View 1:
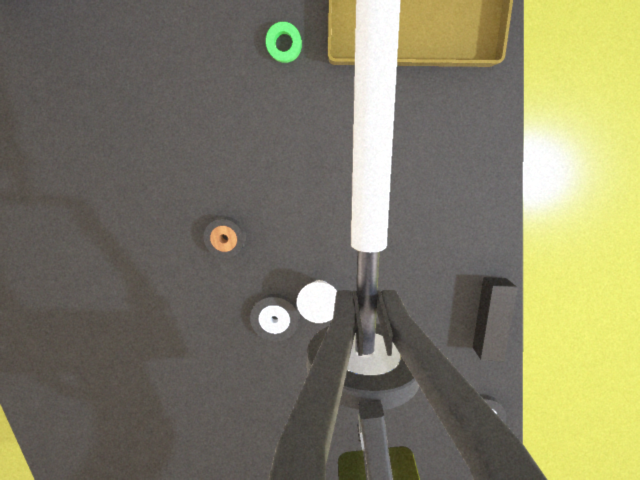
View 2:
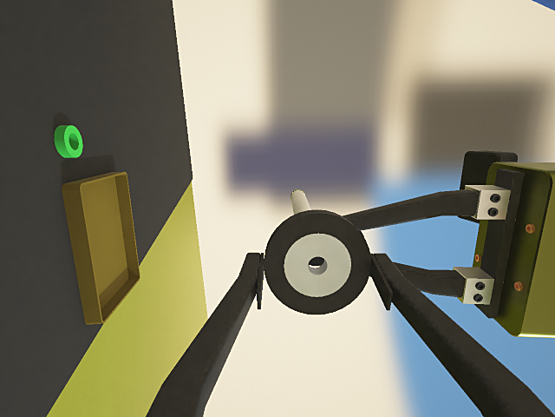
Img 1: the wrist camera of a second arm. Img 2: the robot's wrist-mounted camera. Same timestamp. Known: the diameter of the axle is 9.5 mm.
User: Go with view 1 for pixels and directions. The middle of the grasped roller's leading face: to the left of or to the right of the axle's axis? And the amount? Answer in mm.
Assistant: left, 0.1 mm

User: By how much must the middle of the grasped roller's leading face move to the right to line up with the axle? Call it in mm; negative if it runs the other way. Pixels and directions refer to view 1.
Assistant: 0.1

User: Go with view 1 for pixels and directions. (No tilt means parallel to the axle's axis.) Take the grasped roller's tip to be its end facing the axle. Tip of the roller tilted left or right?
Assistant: Right
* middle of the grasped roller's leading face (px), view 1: x=364, y=350
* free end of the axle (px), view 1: x=364, y=348
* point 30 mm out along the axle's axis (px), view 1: x=362, y=398
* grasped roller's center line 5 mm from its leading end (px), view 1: x=363, y=359
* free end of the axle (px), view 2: x=315, y=258
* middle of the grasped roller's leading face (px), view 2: x=315, y=259
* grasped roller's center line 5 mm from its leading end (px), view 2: x=316, y=262
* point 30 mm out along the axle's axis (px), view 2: x=322, y=284
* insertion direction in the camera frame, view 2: [0.00, -0.25, 0.97]
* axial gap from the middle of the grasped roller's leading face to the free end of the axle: 1.4 mm
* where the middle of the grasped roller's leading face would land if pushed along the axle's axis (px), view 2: x=315, y=258
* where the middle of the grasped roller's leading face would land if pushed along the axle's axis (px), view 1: x=364, y=348
